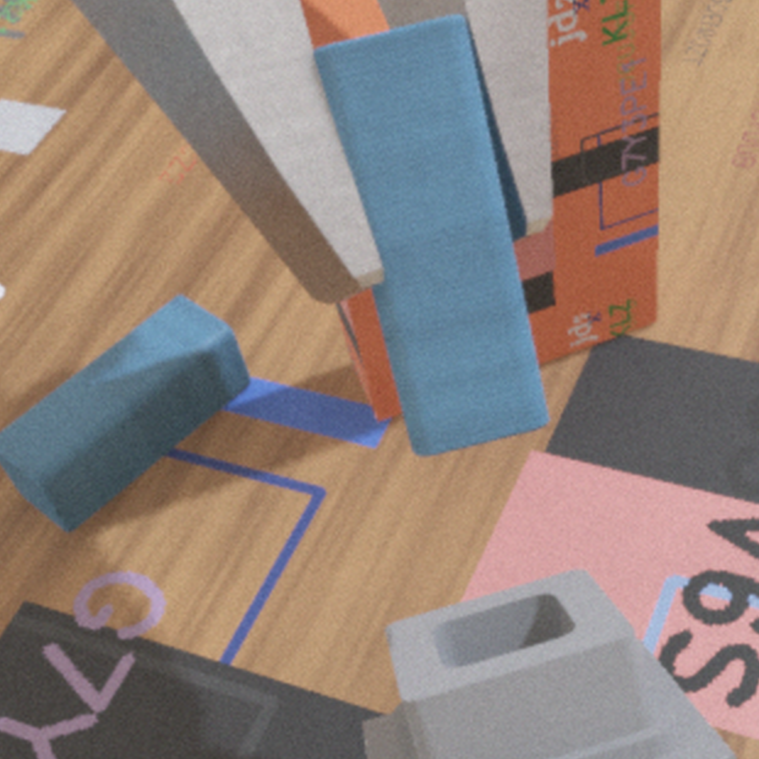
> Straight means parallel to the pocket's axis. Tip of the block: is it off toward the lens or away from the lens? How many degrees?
Away from the lens, 3°
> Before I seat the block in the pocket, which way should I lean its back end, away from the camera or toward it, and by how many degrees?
Away from the camera, by 3 degrees.
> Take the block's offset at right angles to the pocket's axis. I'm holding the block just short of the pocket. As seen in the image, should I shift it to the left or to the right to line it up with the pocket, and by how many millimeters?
To the left, 3 mm
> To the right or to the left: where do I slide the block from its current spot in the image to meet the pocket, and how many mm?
To the left, 3 mm
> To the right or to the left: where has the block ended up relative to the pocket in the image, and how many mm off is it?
To the right, 3 mm
